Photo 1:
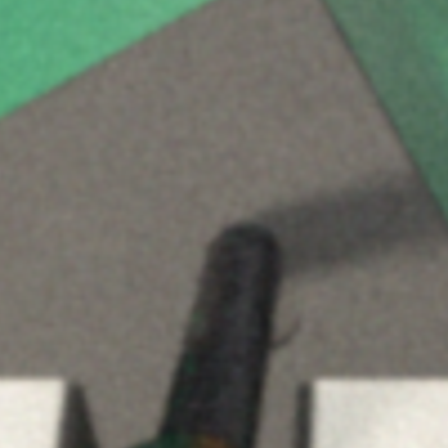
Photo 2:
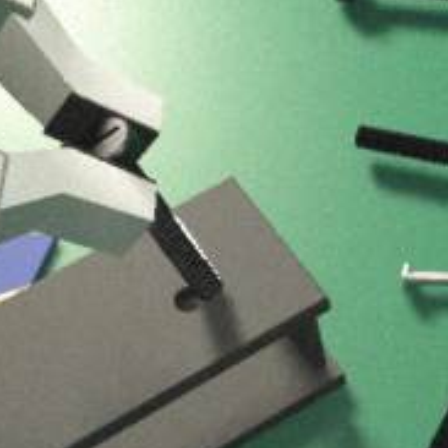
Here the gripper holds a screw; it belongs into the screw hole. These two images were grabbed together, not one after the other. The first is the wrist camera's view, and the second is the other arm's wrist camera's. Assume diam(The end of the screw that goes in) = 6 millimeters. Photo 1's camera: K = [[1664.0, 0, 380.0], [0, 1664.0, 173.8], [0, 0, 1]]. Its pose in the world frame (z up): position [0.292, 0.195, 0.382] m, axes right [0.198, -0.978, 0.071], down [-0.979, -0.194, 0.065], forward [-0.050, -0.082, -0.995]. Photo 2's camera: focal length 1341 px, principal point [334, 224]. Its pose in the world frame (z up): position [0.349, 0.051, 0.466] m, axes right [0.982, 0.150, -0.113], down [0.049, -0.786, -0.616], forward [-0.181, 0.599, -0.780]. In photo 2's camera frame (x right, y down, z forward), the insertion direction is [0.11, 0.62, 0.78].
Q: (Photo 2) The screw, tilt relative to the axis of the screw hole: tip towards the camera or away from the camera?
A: Towards

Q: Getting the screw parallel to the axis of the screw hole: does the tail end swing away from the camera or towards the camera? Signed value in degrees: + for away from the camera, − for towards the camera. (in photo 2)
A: -8

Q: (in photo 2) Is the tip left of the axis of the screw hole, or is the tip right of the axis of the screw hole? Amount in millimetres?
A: 4.4 mm right

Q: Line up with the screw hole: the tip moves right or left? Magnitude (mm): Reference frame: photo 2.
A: 4.4 mm left

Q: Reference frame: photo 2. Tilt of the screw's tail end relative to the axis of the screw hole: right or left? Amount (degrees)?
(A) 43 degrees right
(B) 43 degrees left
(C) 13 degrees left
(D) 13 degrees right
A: C

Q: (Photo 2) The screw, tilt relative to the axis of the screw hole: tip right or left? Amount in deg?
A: 13 degrees right
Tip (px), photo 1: [245, 257]
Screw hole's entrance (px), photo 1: [259, 312]
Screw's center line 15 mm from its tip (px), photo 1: [228, 339]
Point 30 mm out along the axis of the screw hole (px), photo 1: [258, 388]
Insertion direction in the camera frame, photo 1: [-0.07, -0.06, 1.00]
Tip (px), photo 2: [210, 289]
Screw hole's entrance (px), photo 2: [189, 298]
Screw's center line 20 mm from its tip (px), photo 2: [163, 226]
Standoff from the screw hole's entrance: 0.9 mm
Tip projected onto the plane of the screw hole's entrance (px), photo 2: [211, 292]
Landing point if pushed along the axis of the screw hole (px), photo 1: [245, 256]

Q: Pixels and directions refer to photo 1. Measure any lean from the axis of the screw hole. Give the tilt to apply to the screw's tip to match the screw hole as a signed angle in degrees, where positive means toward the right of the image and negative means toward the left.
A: -4°

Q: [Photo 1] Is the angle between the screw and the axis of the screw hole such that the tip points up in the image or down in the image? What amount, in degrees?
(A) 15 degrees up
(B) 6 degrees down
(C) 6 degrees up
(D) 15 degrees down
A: A

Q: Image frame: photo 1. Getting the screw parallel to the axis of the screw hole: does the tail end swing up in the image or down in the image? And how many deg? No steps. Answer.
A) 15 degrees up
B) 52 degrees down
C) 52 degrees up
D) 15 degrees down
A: A

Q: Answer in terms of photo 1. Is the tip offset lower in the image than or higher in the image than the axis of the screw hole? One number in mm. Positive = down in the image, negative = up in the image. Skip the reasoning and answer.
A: -4.3
